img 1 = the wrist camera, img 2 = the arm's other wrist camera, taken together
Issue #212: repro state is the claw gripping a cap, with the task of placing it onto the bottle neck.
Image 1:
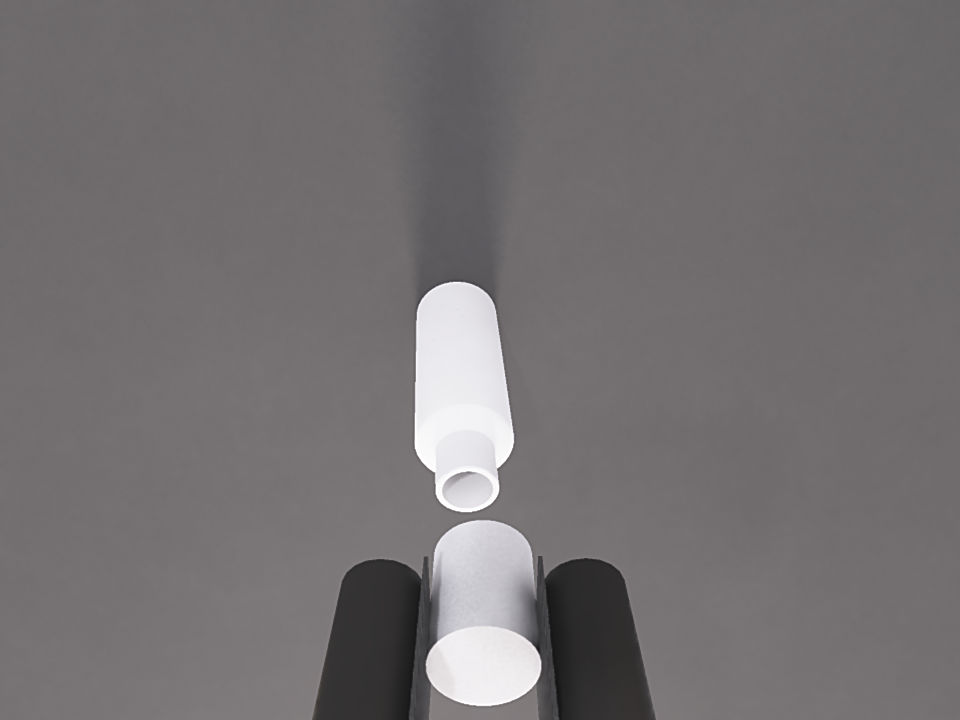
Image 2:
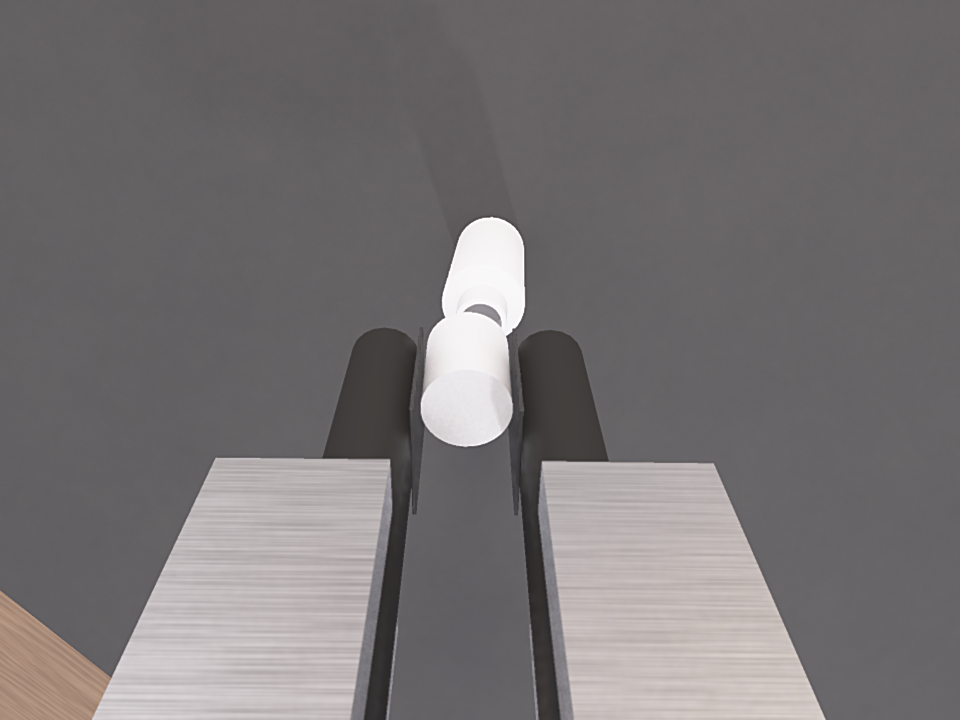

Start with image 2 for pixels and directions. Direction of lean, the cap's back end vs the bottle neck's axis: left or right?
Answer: right

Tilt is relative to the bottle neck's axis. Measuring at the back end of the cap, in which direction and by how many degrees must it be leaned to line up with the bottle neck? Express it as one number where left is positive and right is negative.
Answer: +4°

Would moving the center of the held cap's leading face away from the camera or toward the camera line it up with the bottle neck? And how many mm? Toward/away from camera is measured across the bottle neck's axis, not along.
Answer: 0 mm

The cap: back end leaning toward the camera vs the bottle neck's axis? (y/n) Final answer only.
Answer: no

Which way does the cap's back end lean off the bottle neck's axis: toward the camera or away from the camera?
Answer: away

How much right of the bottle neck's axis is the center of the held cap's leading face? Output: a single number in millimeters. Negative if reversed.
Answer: -2

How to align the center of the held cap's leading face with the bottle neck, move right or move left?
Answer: right
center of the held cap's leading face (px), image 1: (483, 557)
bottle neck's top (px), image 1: (467, 490)
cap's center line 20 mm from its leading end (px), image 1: (483, 647)
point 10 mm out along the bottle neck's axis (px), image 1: (469, 528)
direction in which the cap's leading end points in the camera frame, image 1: [0.00, -0.48, 0.88]
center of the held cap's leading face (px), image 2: (467, 347)
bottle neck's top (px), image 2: (480, 323)
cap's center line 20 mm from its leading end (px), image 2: (466, 398)
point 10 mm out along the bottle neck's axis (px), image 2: (478, 339)
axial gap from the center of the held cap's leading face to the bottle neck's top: 16 mm
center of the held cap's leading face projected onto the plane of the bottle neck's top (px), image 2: (471, 321)
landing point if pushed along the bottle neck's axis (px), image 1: (477, 491)
